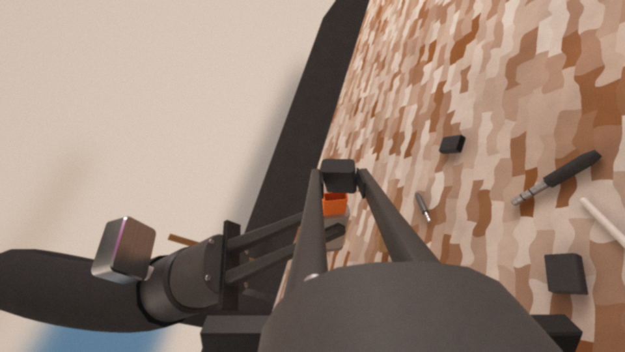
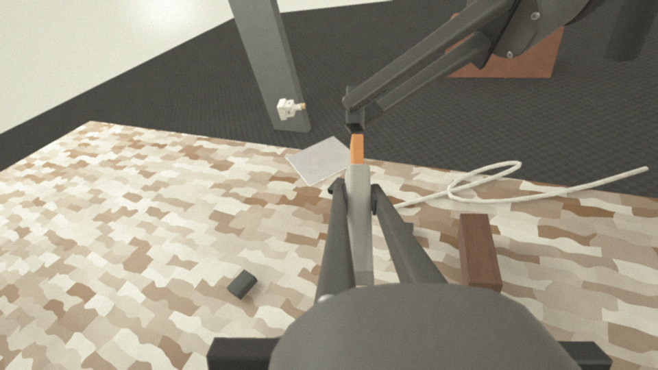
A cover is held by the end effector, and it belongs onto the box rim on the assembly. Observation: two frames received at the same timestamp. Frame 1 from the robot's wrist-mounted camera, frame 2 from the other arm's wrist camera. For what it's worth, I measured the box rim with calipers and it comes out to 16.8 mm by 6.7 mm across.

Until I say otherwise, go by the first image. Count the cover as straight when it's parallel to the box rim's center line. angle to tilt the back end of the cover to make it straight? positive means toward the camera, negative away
-3.5°
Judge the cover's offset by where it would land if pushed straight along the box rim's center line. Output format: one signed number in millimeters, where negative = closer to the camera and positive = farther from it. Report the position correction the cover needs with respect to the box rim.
-1.2
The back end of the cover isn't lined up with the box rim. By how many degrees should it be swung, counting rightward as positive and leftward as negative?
+10.1°
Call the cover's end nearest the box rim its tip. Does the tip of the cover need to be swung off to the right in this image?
No.
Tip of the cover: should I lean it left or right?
Left.
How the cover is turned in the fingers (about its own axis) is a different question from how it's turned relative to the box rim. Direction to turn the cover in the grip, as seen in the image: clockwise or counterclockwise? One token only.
counterclockwise
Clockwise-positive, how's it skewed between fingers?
+8.7°
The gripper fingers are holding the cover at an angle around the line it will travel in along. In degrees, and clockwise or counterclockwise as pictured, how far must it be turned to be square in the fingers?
8.7 degrees, counterclockwise
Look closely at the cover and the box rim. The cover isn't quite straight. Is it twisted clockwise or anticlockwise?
clockwise
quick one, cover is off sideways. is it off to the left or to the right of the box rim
to the right
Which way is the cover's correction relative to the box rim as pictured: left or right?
Left
